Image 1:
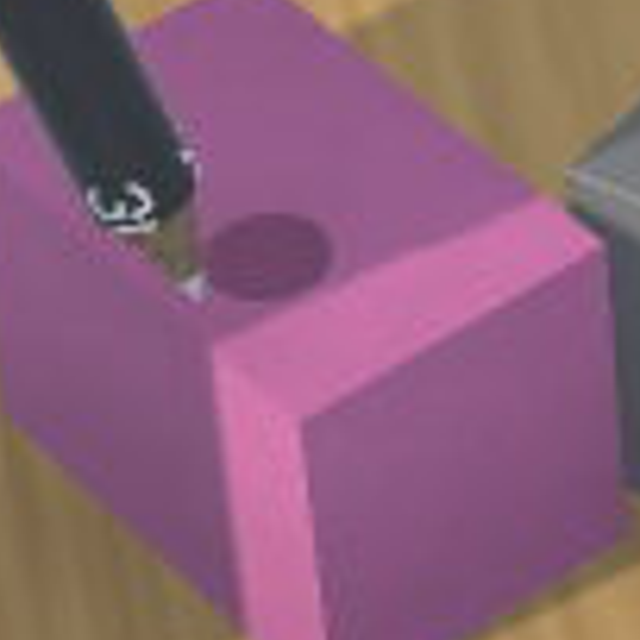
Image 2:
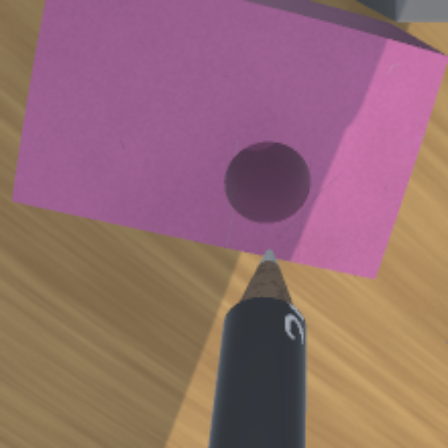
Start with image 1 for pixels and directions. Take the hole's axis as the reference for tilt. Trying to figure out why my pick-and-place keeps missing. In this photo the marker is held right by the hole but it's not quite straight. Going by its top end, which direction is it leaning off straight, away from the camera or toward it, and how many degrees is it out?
Toward the camera, 6°

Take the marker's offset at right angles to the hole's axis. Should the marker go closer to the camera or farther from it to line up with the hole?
Farther

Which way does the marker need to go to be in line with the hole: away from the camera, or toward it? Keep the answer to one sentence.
It needs to go away from the camera.

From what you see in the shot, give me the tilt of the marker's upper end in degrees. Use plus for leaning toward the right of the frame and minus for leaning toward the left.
-14°

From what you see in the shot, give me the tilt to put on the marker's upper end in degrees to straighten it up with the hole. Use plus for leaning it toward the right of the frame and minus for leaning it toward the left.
14°

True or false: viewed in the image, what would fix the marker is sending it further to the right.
True
